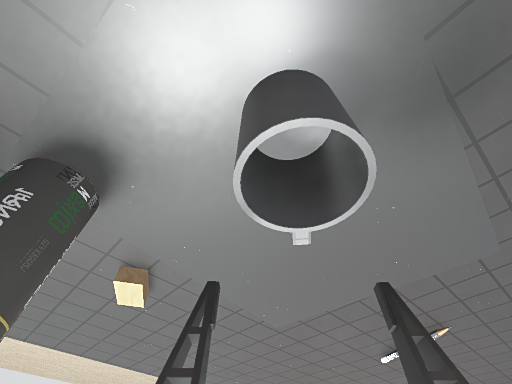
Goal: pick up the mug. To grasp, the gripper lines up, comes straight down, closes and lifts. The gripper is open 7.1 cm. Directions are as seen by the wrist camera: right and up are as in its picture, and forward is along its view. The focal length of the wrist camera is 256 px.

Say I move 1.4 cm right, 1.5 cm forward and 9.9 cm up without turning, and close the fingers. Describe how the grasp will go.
A finger catches its edge, and pushes it aside.
